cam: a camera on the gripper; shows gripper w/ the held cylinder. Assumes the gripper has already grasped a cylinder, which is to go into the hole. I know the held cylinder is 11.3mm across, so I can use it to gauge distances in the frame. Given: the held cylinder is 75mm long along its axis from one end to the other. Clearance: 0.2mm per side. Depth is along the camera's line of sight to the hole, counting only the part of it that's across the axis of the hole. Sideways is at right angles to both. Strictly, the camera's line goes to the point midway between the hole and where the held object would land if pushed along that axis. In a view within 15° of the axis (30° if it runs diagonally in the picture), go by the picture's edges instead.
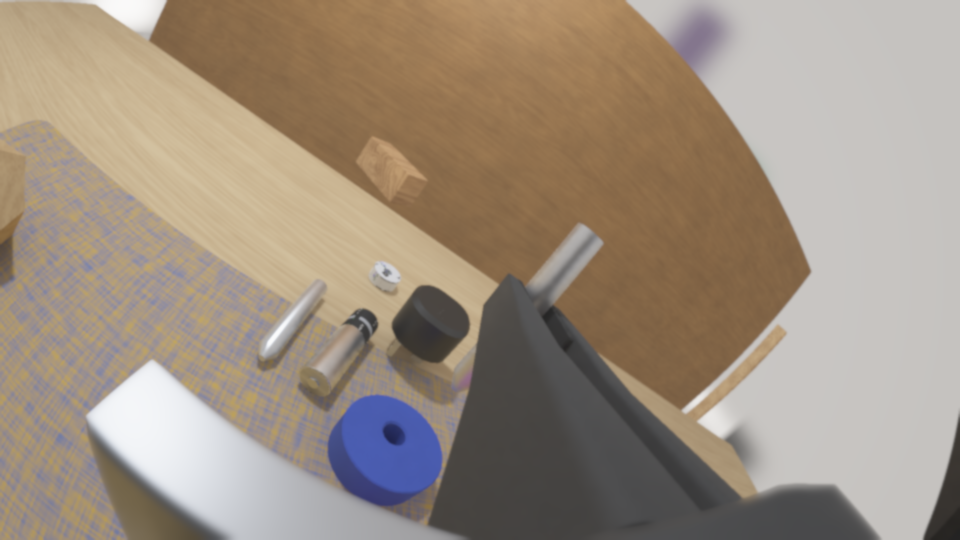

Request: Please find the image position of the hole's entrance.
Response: (395, 433)
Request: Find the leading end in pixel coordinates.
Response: (455, 389)
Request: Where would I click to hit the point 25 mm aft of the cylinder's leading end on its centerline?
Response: (498, 342)
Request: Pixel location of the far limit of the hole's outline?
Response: (402, 427)
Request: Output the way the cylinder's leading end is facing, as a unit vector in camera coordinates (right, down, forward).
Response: [-0.63, 0.76, 0.14]
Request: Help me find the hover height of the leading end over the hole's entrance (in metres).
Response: 0.0450 m
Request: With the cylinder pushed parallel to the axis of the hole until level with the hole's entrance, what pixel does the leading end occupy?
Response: (398, 441)
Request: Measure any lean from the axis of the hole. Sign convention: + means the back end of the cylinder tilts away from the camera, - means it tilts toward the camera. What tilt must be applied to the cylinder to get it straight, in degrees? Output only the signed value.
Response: -11
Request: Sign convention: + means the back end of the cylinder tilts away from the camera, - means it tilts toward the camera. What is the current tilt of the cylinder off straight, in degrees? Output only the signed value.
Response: +11
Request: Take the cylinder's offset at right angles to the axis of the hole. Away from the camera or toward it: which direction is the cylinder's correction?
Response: Away from the camera.
